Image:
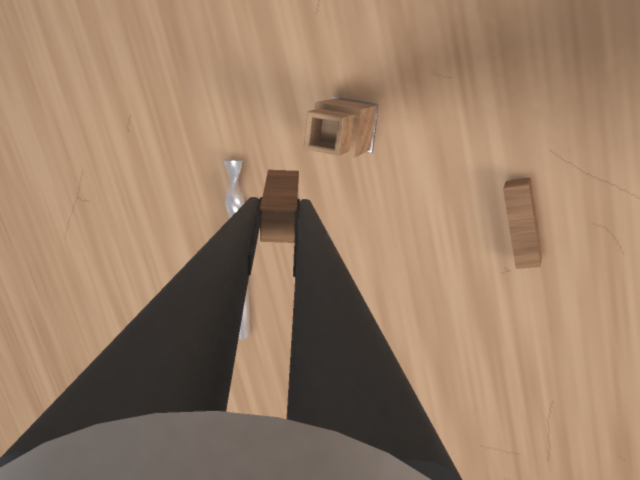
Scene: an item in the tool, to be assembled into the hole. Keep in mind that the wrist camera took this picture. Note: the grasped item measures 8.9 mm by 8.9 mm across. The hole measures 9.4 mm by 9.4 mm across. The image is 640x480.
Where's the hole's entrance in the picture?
[322, 133]
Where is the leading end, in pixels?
[283, 184]
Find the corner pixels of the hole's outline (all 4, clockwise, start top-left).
[311, 117], [337, 121], [334, 149], [308, 144]
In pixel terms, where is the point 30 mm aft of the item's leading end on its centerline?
[278, 223]
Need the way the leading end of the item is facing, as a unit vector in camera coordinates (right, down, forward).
[-0.01, -0.41, 0.91]
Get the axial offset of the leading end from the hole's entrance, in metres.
0.039 m
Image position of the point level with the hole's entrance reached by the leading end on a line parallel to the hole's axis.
[327, 164]
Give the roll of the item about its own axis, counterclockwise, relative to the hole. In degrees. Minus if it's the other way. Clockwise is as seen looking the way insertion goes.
3
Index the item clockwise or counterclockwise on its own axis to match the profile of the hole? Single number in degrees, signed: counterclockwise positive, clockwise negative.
-3
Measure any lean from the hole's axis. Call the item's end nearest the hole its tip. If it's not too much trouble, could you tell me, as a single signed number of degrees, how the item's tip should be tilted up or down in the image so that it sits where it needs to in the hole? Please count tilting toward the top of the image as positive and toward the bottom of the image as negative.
-15°
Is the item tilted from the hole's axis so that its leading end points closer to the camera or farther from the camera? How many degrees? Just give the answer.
Farther, 16°
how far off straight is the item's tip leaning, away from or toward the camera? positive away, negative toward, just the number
+16°
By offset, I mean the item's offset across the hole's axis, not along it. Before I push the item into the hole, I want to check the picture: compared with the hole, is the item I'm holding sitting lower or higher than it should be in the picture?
lower
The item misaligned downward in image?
Yes
